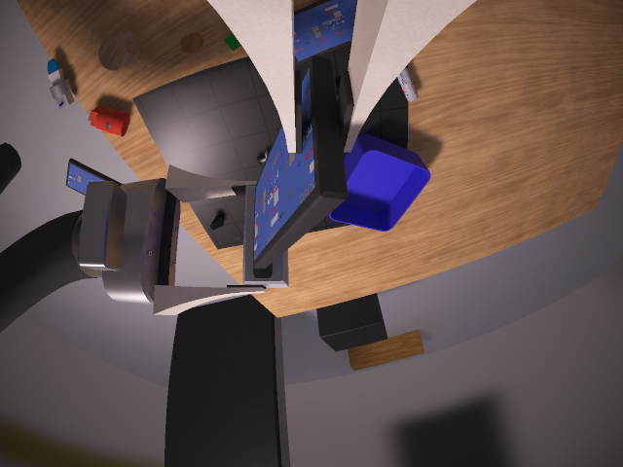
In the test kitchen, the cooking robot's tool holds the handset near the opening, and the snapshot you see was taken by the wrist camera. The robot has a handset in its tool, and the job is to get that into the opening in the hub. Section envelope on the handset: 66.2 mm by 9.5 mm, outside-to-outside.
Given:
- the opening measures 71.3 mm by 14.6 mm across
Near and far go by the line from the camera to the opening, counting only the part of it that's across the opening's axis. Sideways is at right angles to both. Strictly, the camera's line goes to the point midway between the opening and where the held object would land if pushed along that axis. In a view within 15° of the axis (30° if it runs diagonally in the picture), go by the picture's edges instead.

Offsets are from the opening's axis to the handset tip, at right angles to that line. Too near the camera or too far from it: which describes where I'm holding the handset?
Too far from it.
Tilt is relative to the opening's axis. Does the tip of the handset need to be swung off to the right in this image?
Yes.
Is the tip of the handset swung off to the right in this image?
No.
